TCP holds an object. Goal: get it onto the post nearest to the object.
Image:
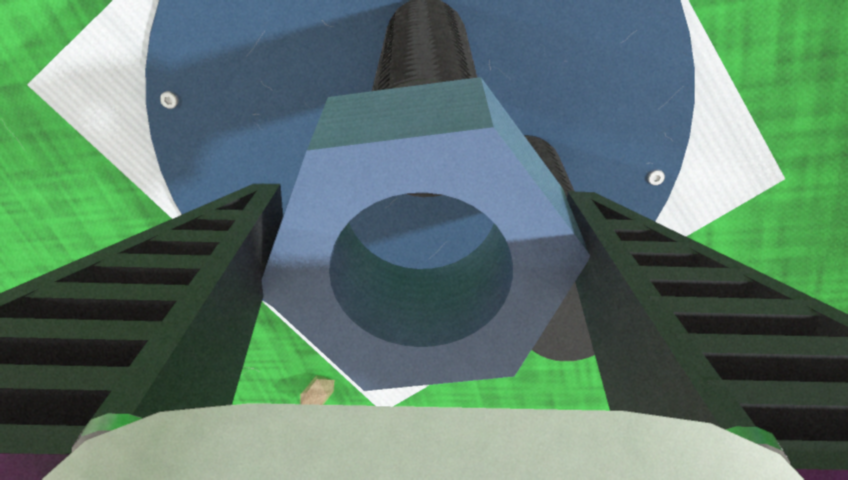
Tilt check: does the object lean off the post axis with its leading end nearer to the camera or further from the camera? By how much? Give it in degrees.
0°
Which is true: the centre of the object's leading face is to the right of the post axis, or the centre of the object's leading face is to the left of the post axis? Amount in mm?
1 mm left
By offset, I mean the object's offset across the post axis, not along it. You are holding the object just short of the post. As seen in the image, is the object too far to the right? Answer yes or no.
No
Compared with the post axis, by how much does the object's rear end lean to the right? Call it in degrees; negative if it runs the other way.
0
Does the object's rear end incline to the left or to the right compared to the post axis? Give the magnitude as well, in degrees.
0°
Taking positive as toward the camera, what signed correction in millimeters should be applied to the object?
+2 mm
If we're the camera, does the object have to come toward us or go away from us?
toward us
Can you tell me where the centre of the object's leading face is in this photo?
(421, 204)
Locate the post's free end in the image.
(426, 142)
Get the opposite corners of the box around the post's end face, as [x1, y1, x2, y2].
[367, 84, 484, 195]
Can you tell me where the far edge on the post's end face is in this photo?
(425, 195)
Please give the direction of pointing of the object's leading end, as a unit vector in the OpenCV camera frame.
[0.00, -0.50, 0.86]
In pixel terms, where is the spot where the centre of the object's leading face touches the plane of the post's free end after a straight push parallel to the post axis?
(422, 153)
